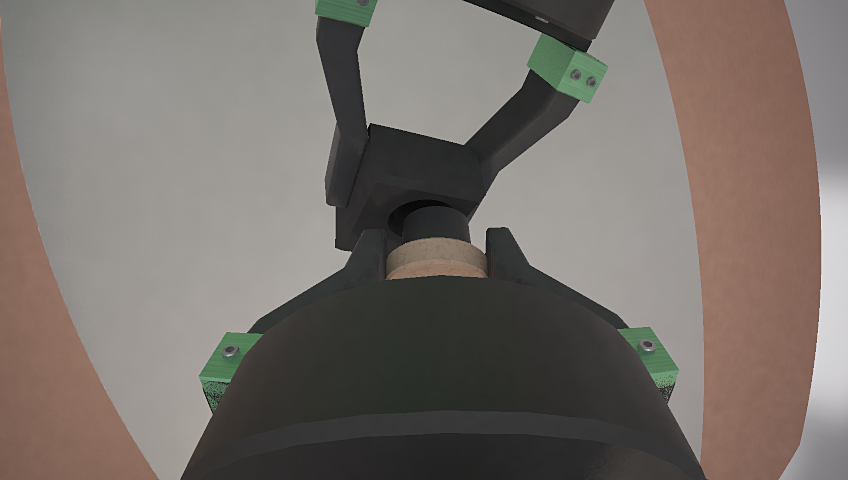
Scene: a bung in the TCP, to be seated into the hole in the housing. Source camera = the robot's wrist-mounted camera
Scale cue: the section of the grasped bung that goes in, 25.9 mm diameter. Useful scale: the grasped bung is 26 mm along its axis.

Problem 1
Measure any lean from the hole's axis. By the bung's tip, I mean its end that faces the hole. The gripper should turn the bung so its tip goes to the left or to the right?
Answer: So the tip goes to the left.
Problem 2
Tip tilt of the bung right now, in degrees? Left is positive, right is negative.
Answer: -5.6°
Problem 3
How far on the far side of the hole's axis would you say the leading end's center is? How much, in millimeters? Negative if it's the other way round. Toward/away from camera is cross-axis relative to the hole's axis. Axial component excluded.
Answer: -0.1
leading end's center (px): (435, 225)
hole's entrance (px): (422, 220)
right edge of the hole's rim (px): (456, 216)
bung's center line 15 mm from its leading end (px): (436, 259)
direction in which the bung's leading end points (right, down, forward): [0.00, -0.85, 0.53]
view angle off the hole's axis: 55.7 degrees
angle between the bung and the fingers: 34.8 degrees
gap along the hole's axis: 2.9 mm
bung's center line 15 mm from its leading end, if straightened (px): (440, 259)
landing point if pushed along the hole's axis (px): (435, 218)
